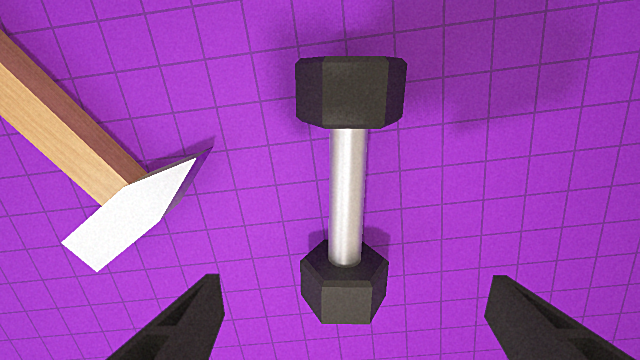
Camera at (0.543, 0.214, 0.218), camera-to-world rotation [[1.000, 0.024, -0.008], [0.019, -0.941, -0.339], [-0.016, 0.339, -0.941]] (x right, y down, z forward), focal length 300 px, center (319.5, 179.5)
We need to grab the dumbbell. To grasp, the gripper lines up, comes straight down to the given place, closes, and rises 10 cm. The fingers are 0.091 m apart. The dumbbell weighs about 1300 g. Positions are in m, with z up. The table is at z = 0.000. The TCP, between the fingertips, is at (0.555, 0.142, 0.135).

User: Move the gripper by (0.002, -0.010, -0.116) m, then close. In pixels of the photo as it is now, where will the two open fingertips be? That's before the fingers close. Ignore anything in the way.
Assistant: (278, 193) and (405, 193)

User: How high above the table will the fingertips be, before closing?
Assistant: 0.019 m

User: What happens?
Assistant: It's held firmly, and lifts cleanly.

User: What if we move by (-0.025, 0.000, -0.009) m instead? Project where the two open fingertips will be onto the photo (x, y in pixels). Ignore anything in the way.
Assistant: (162, 276) and (407, 277)

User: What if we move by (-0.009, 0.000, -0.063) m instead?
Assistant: (242, 213) and (410, 213)
